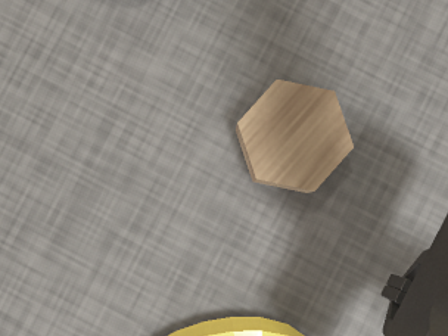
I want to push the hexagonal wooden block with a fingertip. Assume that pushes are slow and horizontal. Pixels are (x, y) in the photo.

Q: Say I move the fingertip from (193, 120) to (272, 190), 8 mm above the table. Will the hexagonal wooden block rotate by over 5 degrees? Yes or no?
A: Yes
